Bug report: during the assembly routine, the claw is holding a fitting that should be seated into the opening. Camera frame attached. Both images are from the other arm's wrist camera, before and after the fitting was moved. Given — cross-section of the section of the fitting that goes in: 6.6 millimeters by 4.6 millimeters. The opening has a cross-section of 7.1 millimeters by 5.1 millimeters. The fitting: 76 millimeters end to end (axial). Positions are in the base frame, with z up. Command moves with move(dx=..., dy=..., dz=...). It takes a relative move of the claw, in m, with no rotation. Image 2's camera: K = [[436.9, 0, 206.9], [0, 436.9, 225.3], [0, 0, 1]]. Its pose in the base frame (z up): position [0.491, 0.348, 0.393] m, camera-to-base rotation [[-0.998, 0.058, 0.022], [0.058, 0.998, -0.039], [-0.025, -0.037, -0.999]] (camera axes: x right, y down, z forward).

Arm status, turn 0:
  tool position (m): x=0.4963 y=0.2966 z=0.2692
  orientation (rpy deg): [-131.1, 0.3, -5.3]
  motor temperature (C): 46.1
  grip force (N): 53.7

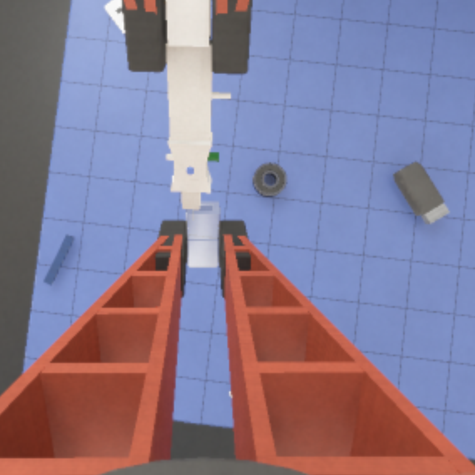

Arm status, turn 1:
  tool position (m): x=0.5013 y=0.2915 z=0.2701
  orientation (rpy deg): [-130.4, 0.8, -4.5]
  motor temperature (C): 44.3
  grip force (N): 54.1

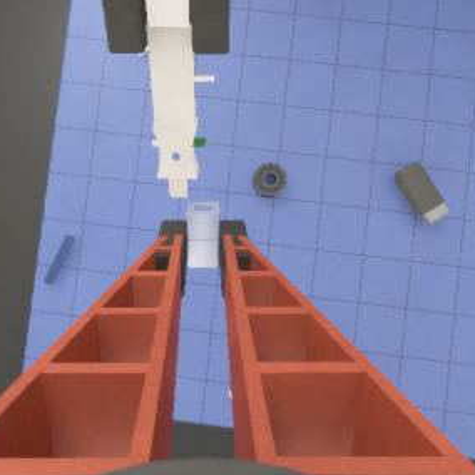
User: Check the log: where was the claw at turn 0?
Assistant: x=0.4963 y=0.2966 z=0.2692
